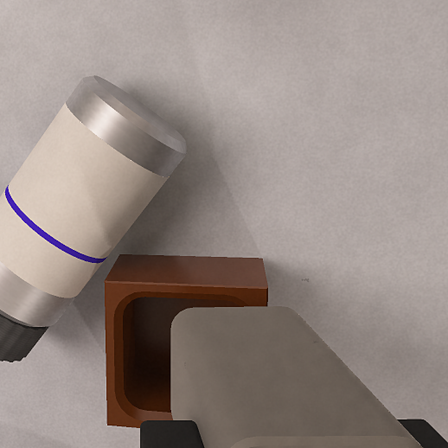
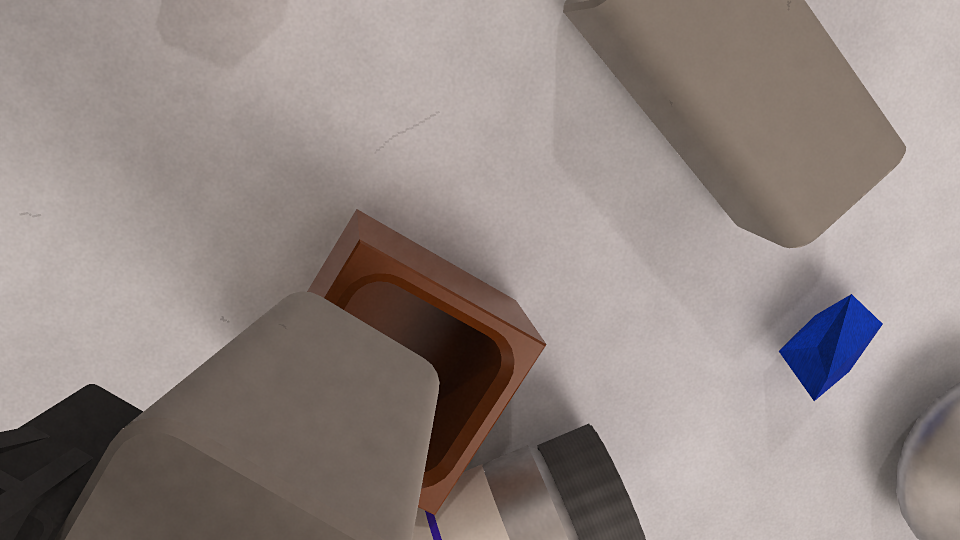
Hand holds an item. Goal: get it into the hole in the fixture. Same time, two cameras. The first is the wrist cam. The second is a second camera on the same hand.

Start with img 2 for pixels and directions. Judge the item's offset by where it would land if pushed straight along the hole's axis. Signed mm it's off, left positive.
12 mm
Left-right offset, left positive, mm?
12 mm
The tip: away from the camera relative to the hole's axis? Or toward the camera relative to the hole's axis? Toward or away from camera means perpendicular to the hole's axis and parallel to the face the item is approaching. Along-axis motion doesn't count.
toward
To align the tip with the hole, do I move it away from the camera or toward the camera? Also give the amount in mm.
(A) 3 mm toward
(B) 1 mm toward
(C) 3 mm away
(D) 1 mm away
C
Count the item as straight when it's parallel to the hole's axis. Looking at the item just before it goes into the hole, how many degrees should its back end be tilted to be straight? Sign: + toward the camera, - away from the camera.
-6°
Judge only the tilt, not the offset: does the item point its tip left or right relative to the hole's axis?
right
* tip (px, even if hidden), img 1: (235, 367)
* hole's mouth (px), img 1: (183, 360)
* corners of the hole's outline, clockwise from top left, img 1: (121, 298), (249, 303), (246, 422), (122, 412)
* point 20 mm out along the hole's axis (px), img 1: (178, 395)
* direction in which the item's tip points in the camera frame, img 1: [0.06, -0.19, 0.98]
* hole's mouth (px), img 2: (399, 385)
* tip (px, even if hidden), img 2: (327, 400)
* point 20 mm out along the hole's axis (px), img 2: (408, 436)
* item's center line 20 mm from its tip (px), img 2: (299, 447)
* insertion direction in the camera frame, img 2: [-0.17, -0.26, 0.95]
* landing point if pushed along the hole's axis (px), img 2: (328, 373)
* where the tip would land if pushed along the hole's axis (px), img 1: (234, 348)
